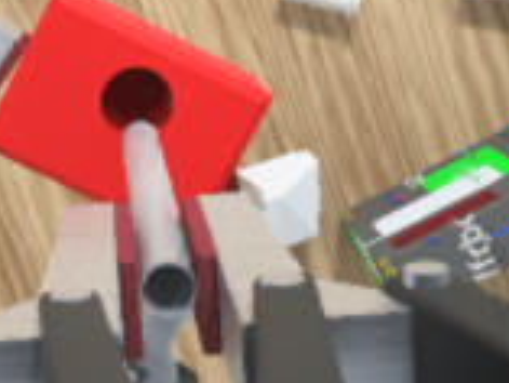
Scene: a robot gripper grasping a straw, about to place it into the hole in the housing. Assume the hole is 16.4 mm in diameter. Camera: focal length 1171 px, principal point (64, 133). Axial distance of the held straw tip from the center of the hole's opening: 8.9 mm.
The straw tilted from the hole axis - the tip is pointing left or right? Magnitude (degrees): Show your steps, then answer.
Tip at (140, 138)
50 mm back along its center line: (150, 192)
If it were straight, that would be at (150, 192)
The difference has a component of 0.0 px left
At about 5.78 px/mm, that's 0.0 / 5.78 = 0.0 mm
Its back end leans asin(0.0 / 50) = 0° that way
=> 0°
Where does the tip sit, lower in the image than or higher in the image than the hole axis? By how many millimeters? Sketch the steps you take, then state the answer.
Tip at (140, 138), hole at (136, 103)
Gap along the axis ≈ 8.9 mm
Pushed straight in, it lands at (138, 130)
Its miss has a component of 27.6 px toward the bottom of the picture
Scale that way ≈ 4.44 px/mm
Offset = 27.6 / 4.44 = 6.2 mm
=> 6.2 mm lower
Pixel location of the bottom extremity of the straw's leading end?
(140, 155)
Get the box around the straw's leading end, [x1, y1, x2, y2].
[122, 121, 157, 155]
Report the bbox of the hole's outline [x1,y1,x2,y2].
[100, 66, 173, 139]
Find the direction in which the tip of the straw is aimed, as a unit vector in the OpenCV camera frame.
[0.03, -0.18, 0.98]
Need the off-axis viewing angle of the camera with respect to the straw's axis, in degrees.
11
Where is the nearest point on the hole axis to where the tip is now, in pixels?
(138, 109)
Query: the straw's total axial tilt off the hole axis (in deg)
0
